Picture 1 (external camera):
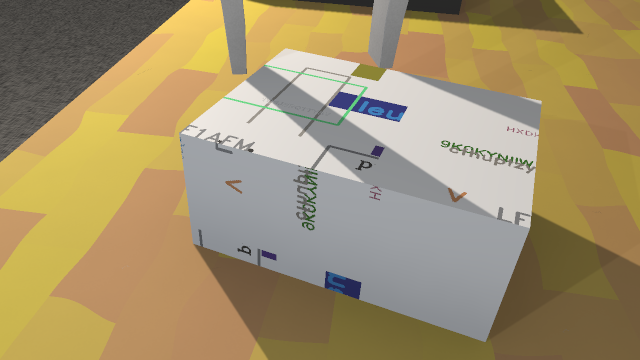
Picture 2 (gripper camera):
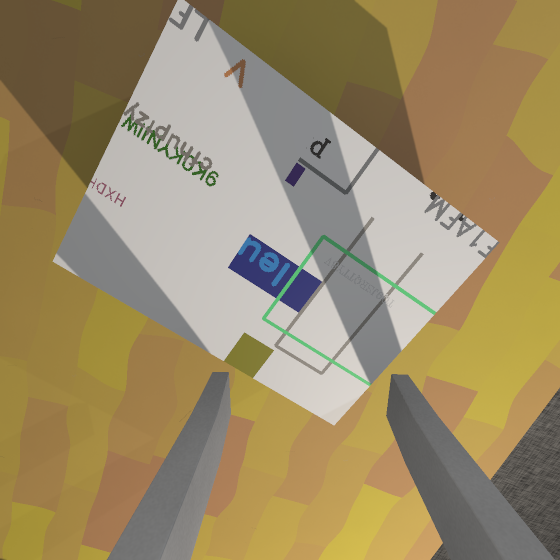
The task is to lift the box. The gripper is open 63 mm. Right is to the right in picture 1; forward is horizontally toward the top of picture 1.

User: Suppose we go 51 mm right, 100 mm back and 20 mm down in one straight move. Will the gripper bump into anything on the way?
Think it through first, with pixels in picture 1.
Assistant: Path of the gripper's tip: (310, 62) to (450, 240)
Height above the table: 51 mm to 31 mm
After 7 mm, a finger hits the box at (252, 83).
Answer: Yes.
